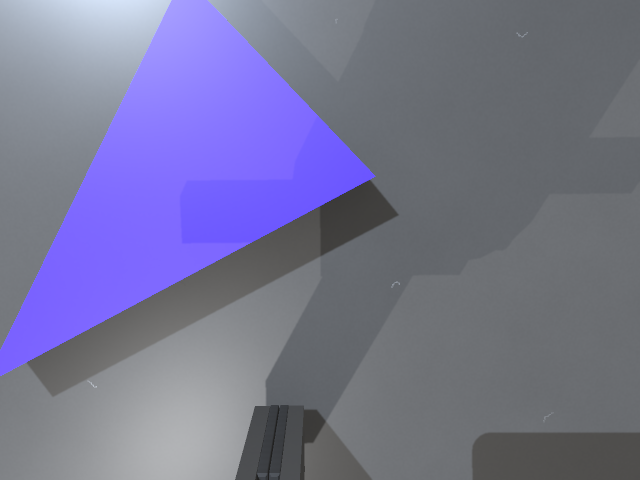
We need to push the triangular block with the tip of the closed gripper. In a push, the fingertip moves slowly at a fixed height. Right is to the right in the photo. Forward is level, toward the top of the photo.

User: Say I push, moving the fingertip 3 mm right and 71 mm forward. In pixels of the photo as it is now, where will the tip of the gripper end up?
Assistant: (288, 162)

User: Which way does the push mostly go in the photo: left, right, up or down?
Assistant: up

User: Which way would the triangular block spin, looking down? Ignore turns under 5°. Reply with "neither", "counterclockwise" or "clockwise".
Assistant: counterclockwise
